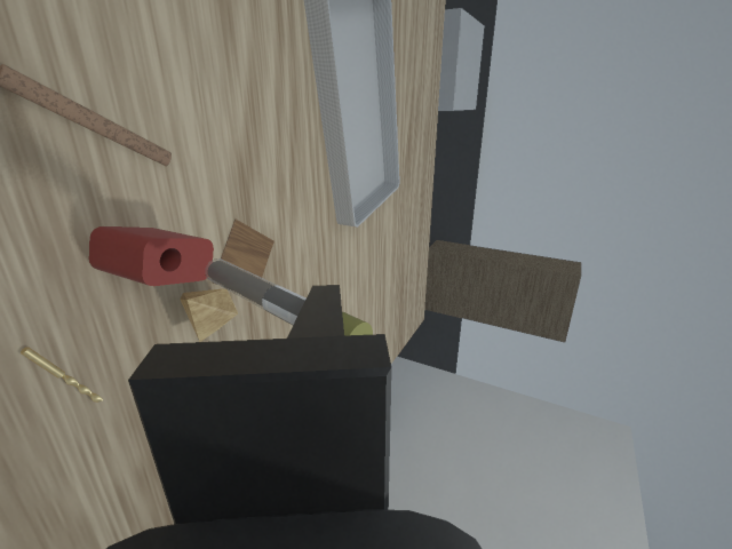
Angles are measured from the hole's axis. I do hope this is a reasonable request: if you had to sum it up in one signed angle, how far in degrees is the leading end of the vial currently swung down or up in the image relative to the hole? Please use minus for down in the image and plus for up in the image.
+7°
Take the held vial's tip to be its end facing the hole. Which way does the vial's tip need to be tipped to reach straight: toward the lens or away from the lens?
Toward the lens, by 11°.
